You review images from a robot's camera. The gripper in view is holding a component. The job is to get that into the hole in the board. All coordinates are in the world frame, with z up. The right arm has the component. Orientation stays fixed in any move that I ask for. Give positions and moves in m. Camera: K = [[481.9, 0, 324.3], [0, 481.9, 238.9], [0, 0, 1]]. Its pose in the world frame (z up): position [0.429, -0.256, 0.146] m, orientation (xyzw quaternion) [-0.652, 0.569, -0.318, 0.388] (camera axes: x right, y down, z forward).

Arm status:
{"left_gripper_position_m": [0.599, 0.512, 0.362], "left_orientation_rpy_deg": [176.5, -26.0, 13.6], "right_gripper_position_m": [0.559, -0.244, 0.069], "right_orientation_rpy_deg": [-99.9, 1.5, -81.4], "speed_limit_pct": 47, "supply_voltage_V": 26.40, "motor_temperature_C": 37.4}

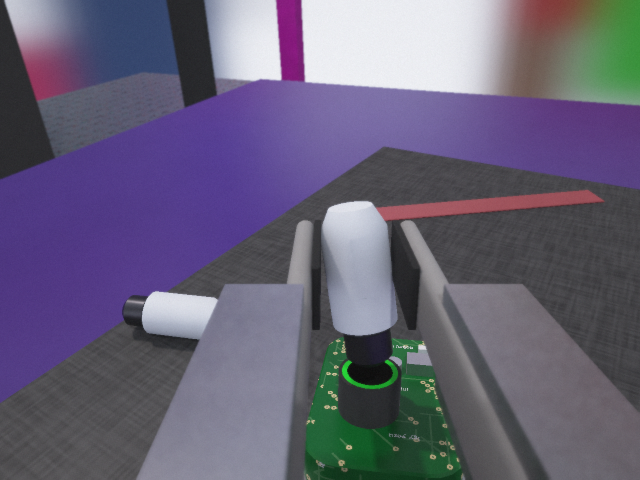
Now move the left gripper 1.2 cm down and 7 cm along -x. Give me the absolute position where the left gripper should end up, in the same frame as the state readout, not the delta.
[0.529, 0.512, 0.350]
